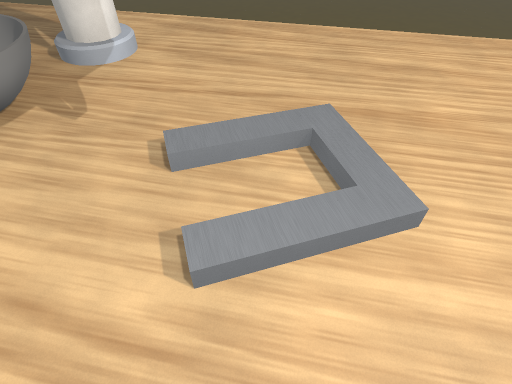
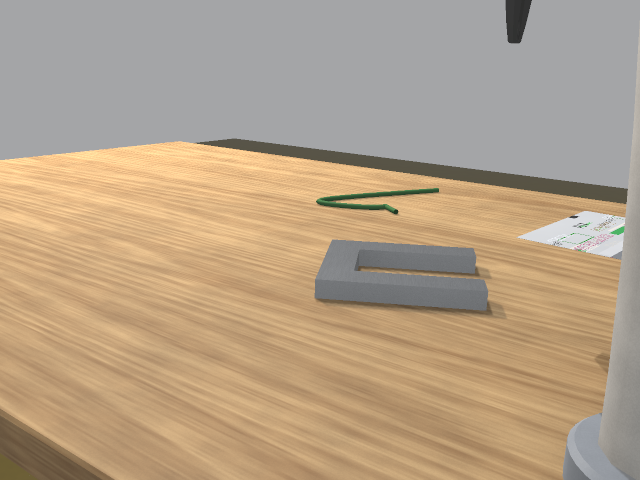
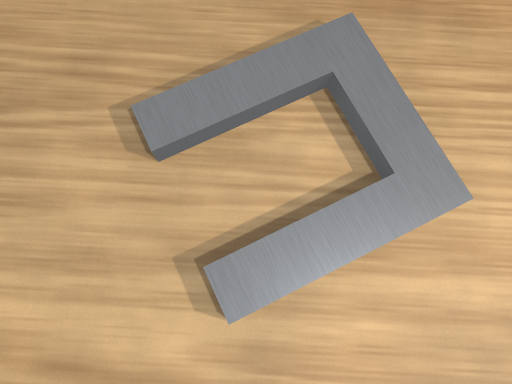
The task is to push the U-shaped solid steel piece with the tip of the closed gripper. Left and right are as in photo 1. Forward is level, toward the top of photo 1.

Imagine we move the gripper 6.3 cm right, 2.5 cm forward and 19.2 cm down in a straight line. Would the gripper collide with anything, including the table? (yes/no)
no
